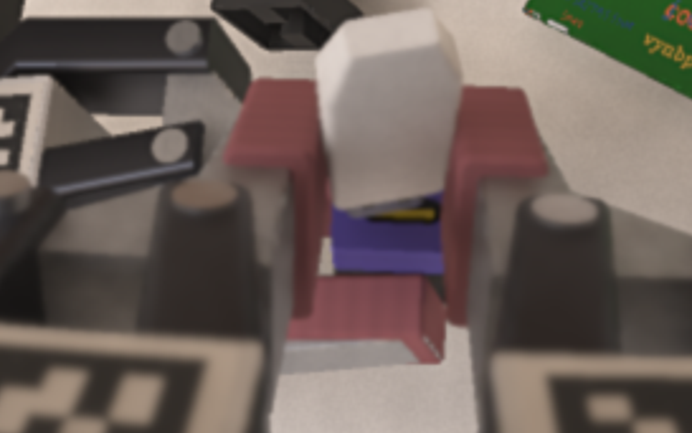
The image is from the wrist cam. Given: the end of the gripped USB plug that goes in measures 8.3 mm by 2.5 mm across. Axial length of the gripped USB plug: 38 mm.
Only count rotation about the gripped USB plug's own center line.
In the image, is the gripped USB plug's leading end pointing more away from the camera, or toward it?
away
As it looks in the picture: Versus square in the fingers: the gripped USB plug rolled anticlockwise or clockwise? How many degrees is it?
anticlockwise, 13 degrees
